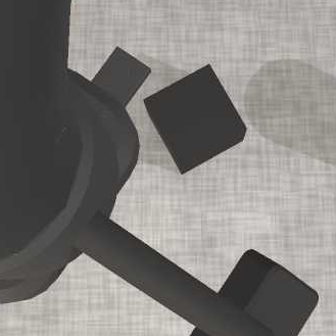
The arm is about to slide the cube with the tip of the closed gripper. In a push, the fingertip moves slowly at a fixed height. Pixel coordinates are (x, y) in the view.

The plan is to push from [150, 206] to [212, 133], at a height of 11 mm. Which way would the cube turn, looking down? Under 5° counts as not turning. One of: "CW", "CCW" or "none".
CCW
